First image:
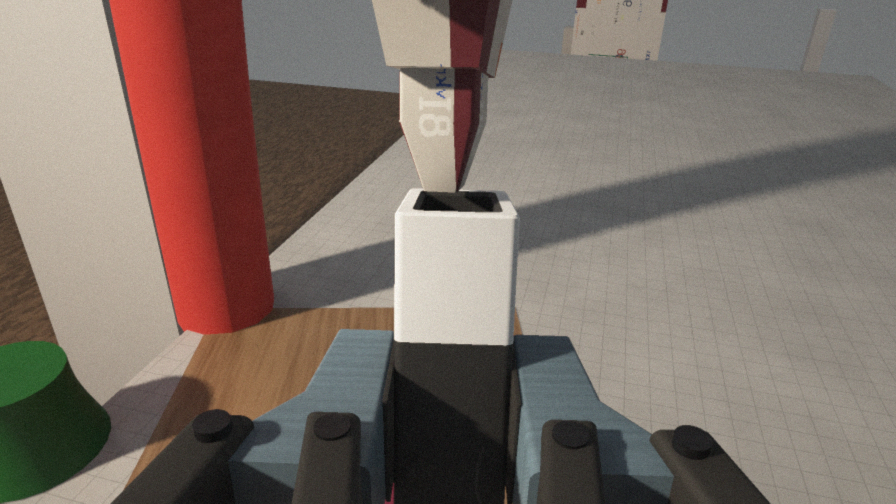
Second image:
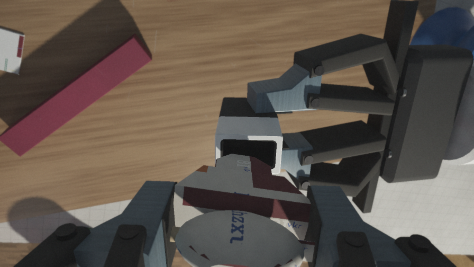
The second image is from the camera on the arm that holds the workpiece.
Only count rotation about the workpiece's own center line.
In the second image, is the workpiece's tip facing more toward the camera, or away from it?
away
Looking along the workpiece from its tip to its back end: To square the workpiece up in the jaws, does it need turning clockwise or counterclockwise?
clockwise
